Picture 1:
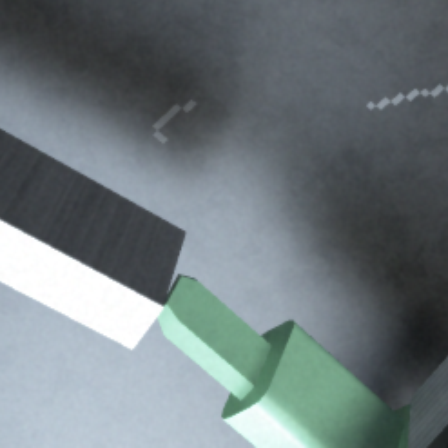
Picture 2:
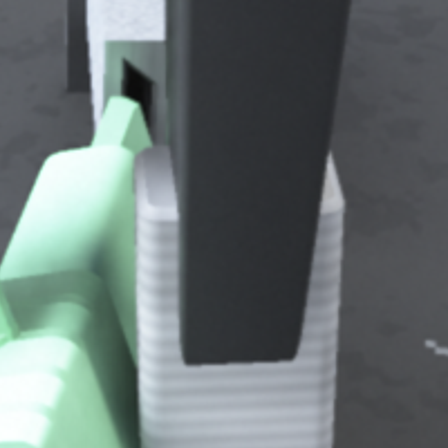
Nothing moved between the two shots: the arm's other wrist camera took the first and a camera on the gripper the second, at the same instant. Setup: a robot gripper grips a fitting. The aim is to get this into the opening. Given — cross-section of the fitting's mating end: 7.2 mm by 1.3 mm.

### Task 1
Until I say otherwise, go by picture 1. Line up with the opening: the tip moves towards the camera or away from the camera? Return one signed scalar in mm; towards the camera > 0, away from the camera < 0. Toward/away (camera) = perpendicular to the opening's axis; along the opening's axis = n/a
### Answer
0.1
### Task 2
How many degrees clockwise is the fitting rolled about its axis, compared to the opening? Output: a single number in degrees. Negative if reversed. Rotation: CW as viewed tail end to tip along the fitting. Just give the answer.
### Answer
-19
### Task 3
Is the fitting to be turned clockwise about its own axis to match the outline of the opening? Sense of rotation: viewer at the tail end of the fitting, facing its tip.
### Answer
yes
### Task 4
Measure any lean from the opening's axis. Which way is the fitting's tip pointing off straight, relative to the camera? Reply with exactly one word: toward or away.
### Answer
toward
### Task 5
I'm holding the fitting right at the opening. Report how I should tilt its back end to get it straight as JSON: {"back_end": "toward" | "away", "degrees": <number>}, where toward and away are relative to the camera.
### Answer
{"back_end": "toward", "degrees": 8}
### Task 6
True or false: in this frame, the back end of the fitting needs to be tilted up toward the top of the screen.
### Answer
True
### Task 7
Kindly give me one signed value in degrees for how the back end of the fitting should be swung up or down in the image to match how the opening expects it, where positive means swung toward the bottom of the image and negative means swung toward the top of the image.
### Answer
-11°
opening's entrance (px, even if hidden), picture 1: [160, 287]
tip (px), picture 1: [170, 291]
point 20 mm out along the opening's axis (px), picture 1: [339, 383]
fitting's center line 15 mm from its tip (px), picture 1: [281, 388]
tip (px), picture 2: [139, 127]
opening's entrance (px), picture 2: [138, 118]
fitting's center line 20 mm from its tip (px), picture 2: [81, 287]
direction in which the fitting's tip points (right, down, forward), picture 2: [0.22, -0.58, 0.78]
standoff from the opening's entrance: 1.0 mm
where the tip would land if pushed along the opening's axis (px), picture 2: [138, 119]
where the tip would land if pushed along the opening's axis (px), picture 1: [161, 286]
